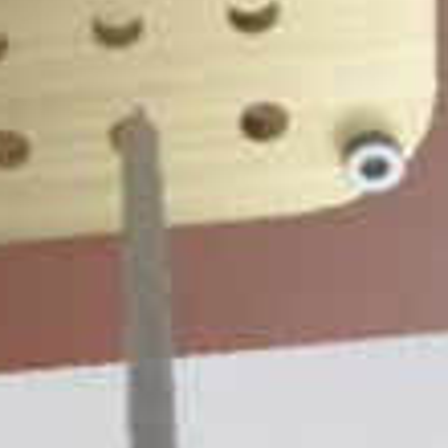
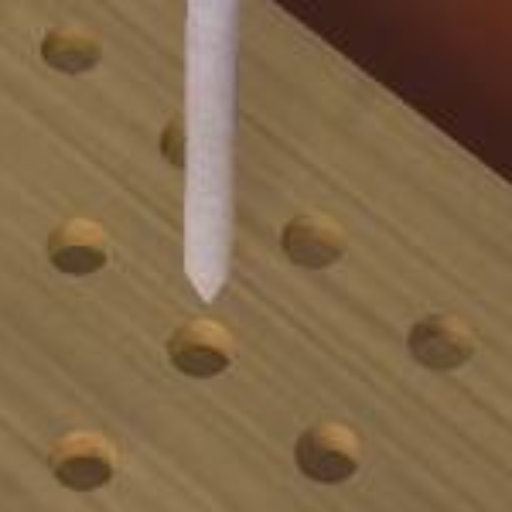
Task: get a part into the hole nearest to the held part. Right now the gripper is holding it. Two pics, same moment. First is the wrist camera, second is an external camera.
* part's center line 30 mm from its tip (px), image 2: (212, 50)
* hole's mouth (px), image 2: (200, 348)
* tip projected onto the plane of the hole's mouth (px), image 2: (206, 372)
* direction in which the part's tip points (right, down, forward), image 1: [0.00, -0.56, 0.83]
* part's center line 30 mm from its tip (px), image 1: (150, 392)
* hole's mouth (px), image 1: (117, 27)
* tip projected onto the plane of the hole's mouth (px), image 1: (136, 36)
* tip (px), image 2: (207, 300)
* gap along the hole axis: 10 mm
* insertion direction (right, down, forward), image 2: [0.01, 0.57, 0.82]
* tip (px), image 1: (138, 106)

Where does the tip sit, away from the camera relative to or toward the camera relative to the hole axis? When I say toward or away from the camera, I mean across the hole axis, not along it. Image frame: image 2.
toward

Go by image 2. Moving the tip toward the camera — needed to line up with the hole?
no
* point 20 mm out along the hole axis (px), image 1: (119, 179)

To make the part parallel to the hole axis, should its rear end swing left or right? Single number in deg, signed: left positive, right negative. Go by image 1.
0
